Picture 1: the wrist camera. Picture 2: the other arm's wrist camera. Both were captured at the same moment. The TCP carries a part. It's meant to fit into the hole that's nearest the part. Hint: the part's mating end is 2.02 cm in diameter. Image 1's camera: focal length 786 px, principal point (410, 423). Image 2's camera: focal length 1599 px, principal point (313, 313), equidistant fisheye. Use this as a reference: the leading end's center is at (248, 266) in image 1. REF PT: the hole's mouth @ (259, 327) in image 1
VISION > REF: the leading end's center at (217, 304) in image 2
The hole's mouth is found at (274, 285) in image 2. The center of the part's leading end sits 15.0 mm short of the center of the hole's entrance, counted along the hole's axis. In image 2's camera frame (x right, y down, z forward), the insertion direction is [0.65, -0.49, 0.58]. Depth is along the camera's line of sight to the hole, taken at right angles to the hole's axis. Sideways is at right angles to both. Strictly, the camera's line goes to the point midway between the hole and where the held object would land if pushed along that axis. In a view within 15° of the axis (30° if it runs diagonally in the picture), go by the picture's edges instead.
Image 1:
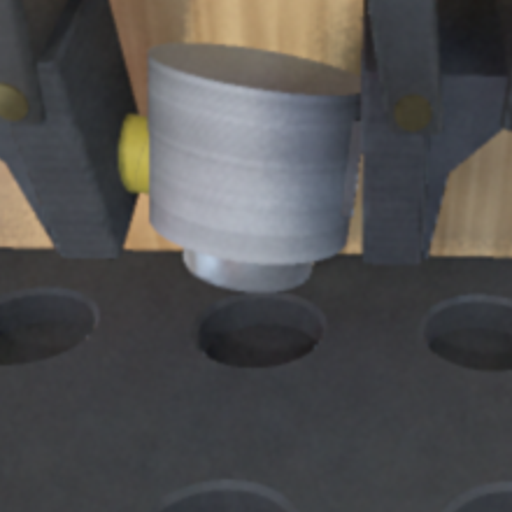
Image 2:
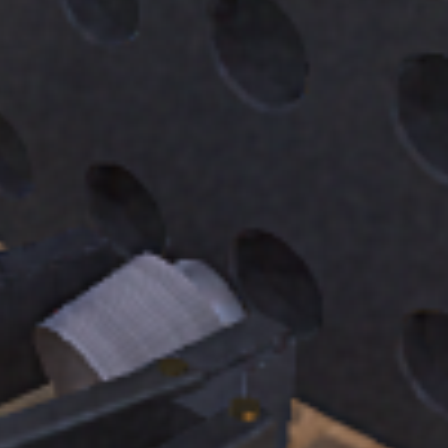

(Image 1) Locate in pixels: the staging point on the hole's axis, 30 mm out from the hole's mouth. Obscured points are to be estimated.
(241, 164)
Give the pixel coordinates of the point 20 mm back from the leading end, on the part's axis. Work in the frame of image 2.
(130, 366)
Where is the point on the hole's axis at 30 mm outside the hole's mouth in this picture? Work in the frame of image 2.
(161, 367)
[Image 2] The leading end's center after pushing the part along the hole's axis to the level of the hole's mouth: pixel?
(272, 264)
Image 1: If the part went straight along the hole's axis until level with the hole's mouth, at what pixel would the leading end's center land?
(257, 342)
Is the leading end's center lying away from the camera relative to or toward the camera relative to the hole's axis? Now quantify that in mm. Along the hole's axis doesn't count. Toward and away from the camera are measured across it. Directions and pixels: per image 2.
Toward, 3.4 mm
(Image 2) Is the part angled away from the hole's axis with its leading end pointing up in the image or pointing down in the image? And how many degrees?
0°
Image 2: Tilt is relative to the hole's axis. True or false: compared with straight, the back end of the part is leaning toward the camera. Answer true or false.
false
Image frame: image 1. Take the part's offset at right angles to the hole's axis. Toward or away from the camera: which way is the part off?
Toward the camera
